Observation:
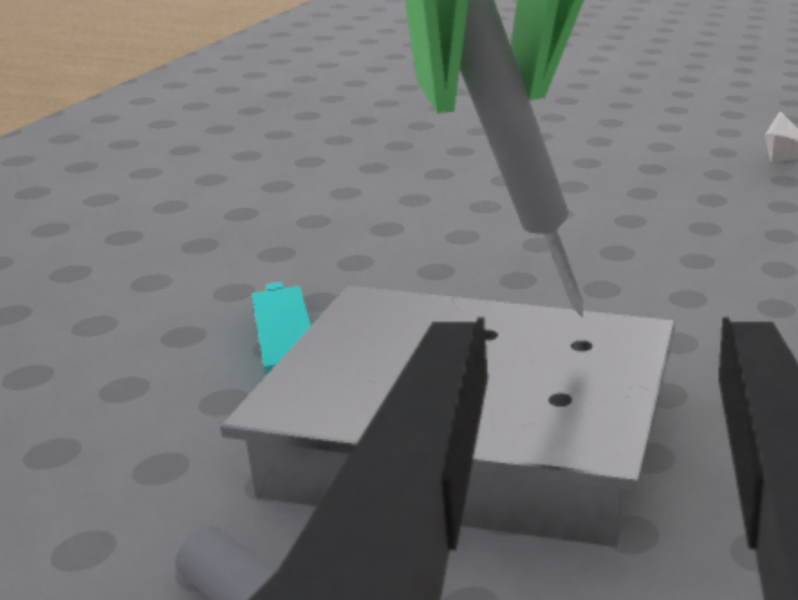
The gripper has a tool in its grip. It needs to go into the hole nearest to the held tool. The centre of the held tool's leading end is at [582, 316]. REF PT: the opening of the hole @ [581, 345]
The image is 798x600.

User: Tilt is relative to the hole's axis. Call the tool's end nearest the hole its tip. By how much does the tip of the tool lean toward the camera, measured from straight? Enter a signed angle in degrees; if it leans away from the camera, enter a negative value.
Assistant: -15°
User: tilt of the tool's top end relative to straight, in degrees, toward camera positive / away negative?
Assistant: +15°
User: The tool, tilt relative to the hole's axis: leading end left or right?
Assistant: Right
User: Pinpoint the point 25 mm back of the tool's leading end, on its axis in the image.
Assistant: [549, 229]
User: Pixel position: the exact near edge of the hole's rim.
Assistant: [581, 351]
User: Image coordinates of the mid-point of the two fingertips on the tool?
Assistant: [481, 89]
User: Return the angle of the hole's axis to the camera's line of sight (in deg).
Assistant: 59
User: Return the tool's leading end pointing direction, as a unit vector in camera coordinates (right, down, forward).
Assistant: [0.23, 0.72, 0.65]
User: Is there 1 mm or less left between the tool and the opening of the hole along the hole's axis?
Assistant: No
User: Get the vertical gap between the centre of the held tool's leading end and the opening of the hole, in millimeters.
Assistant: 7.0
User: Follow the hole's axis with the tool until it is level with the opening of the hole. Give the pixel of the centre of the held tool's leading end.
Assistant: [581, 344]
